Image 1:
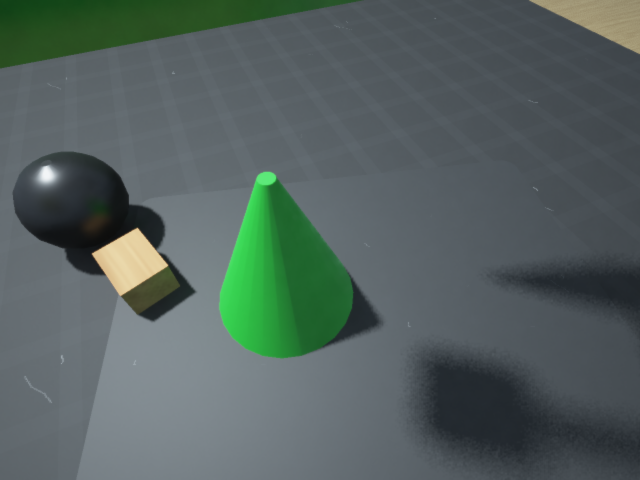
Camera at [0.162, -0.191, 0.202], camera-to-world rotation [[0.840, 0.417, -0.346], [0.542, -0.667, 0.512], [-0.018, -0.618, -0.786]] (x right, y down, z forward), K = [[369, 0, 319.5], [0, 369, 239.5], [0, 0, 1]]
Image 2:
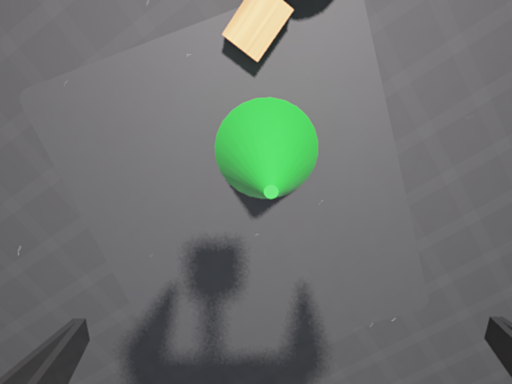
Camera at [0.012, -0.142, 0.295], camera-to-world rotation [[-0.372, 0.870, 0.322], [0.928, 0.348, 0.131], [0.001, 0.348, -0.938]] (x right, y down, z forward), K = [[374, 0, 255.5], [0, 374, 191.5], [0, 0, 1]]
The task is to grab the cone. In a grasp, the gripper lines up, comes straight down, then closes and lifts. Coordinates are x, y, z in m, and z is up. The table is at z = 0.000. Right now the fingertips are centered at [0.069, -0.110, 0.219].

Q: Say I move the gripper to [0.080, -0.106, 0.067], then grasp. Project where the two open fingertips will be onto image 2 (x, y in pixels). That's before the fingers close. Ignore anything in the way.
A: [190, 180] and [346, 180]

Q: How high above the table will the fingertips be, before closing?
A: 0.067 m

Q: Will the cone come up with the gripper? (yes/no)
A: yes

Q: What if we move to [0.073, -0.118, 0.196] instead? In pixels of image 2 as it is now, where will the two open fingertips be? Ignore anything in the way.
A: [92, 276] and [415, 275]

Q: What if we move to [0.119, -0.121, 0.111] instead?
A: [130, 256] and [308, 255]

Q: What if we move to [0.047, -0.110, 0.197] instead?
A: [138, 215] and [487, 214]

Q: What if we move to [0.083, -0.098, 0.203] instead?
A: [139, 338] and [465, 336]

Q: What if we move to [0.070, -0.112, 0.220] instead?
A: [82, 329] and [483, 328]

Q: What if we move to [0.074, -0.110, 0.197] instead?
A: [114, 292] and [437, 290]

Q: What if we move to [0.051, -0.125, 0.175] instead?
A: [111, 186] and [405, 184]
